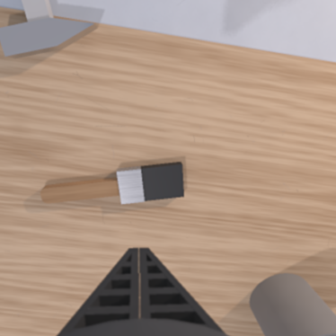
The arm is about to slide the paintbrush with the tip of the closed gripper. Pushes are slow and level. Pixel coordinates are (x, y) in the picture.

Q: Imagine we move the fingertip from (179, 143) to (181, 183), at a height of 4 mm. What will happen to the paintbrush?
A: It slides, and turns clockwise by about 20° (seen from above).
